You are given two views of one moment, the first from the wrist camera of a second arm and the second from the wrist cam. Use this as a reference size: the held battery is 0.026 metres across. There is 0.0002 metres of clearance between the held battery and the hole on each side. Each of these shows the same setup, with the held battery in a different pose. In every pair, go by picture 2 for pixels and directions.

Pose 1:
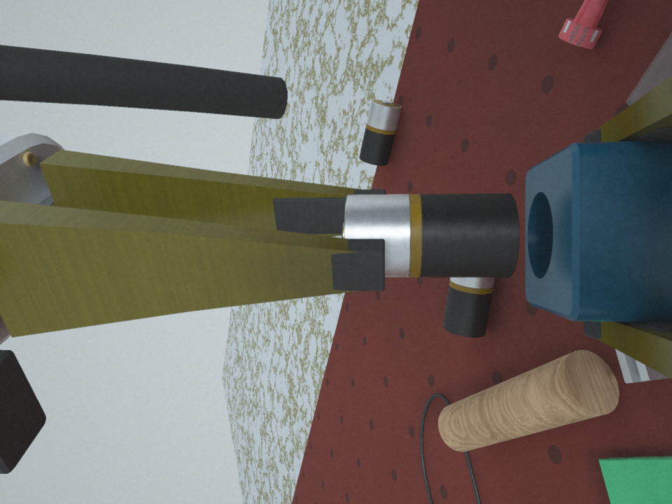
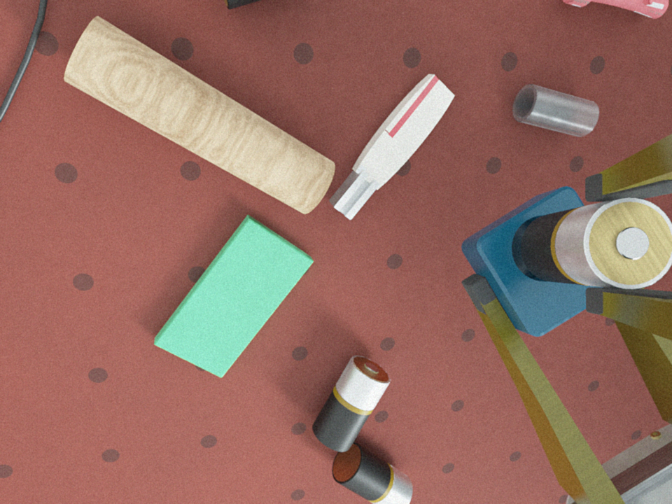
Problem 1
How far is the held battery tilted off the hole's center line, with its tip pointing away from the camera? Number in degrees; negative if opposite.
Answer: 0

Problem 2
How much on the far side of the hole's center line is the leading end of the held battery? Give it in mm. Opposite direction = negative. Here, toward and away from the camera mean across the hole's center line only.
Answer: 0.0
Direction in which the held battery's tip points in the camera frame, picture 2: [0.00, 0.02, 1.00]

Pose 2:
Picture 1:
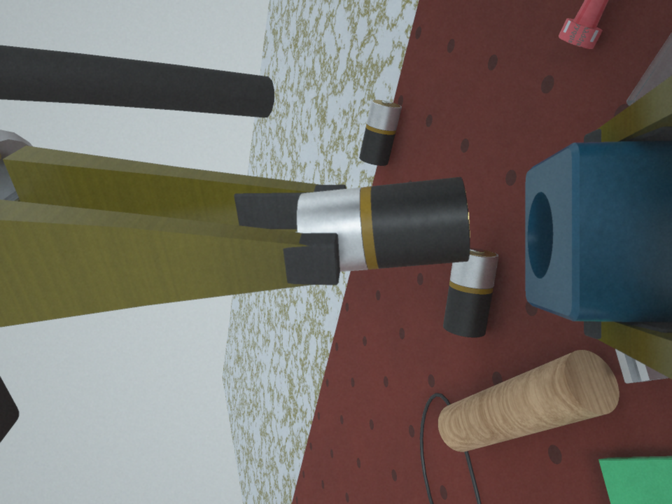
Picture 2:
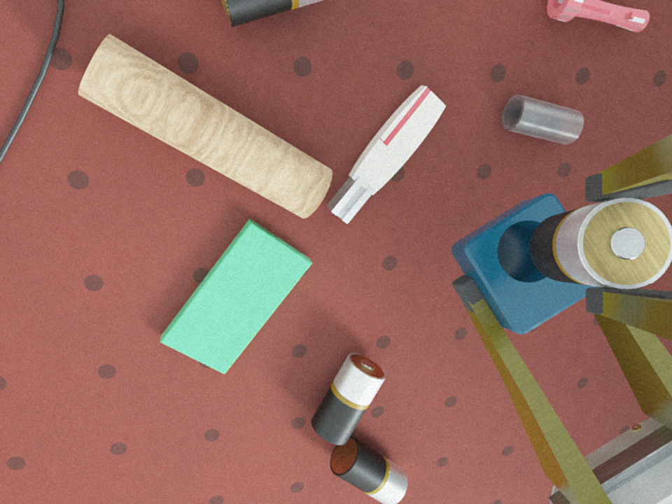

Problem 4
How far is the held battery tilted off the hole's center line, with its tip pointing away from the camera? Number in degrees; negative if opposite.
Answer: 6

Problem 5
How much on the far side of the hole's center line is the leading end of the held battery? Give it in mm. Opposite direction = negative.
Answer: 5.2
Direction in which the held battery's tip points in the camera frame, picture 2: [0.10, 0.02, 0.99]

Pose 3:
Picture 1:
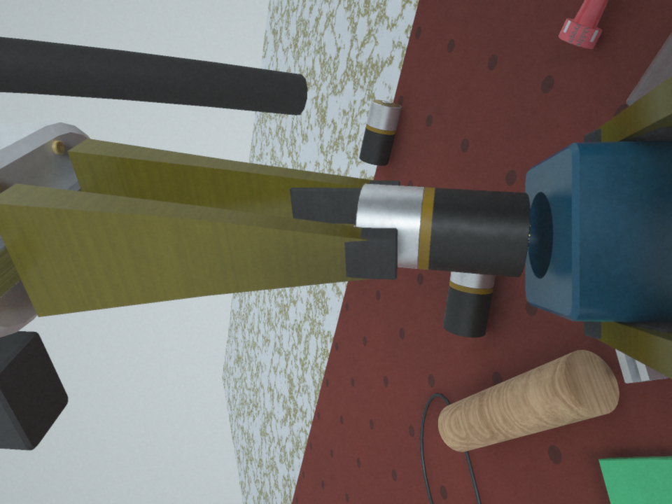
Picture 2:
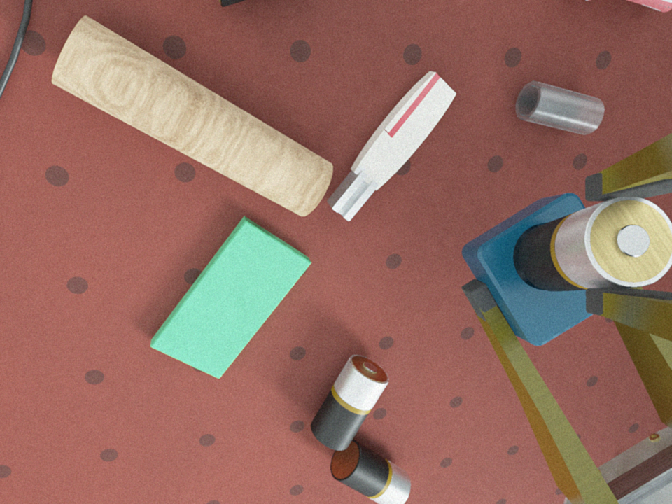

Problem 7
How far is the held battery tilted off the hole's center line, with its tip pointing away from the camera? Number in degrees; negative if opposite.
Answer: -1

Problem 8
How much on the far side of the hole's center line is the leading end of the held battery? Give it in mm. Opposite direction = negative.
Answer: 0.1
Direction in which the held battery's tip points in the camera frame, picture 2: [-0.02, 0.10, 0.99]

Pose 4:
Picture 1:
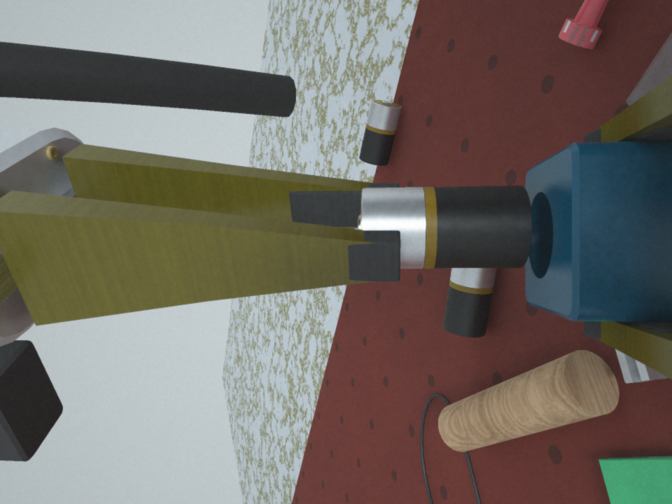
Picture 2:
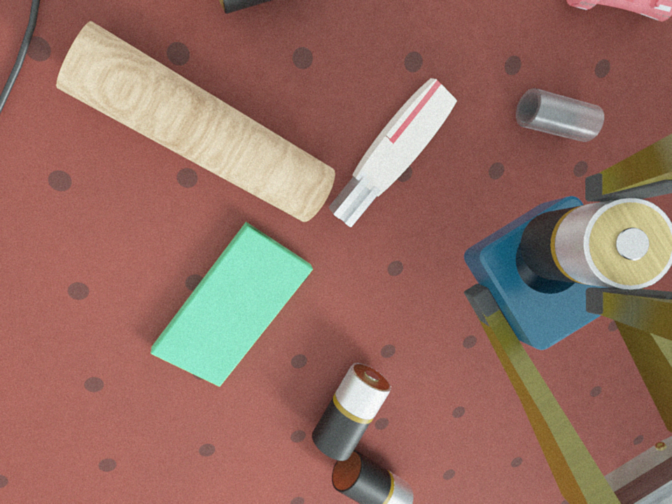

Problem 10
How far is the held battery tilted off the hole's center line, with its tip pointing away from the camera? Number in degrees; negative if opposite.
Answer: 0
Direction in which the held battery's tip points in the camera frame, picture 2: [0.00, 0.00, 1.00]

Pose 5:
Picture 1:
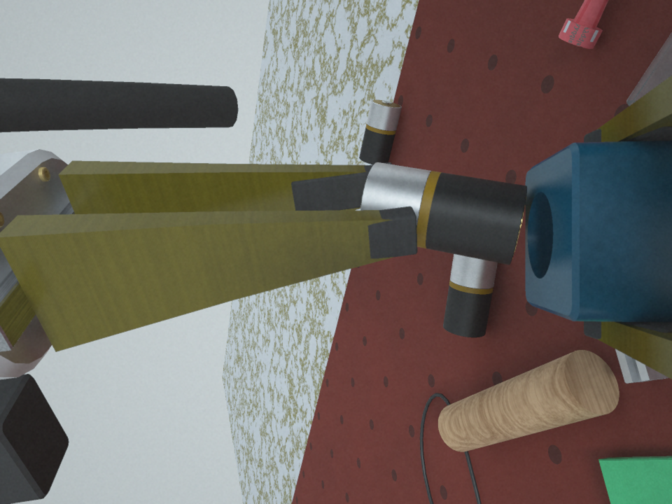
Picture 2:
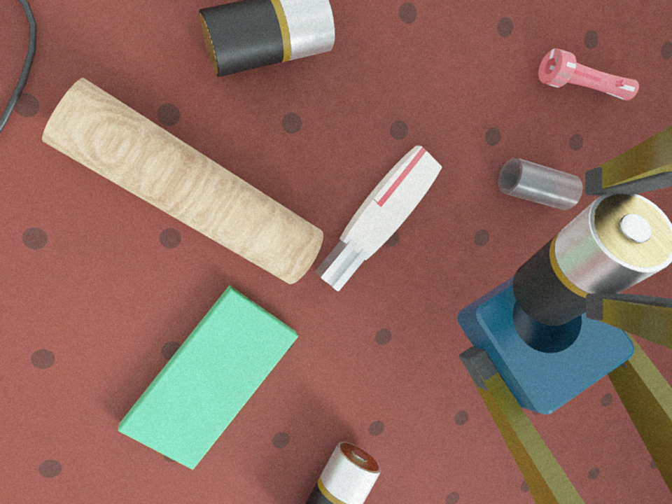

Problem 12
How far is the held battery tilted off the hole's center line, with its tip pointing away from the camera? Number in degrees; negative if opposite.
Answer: -7

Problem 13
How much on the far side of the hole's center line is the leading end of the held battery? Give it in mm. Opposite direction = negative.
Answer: -0.1
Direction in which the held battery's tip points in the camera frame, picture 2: [-0.13, 0.42, 0.90]
